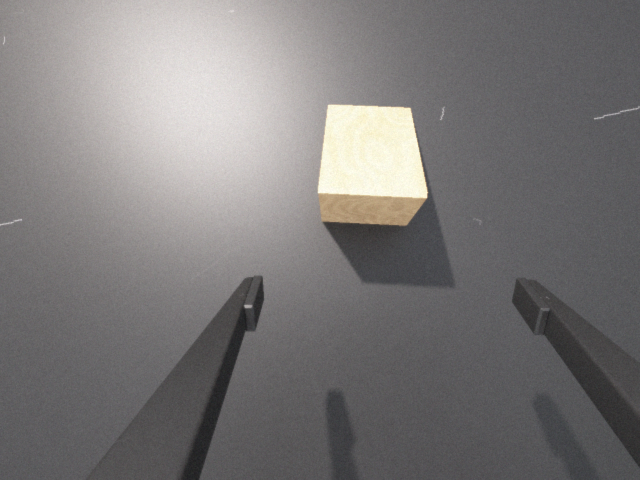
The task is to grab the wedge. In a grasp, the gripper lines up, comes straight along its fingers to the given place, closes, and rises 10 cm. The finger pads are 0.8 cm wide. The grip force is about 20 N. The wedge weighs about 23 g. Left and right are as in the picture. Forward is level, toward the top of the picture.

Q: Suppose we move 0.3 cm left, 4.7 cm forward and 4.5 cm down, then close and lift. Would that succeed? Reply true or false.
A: true

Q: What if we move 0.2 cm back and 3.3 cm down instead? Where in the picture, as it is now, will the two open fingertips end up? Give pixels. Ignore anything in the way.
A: (278, 300) and (475, 301)

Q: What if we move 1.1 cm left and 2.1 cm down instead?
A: (238, 292) and (451, 294)

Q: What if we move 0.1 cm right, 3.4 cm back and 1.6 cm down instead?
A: (273, 405) and (505, 409)

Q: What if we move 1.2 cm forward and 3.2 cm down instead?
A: (278, 260) and (473, 261)

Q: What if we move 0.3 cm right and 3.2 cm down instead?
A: (286, 294) and (484, 296)

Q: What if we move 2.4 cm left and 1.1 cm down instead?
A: (190, 290) and (416, 292)

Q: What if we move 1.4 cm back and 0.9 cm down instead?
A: (267, 338) and (504, 341)
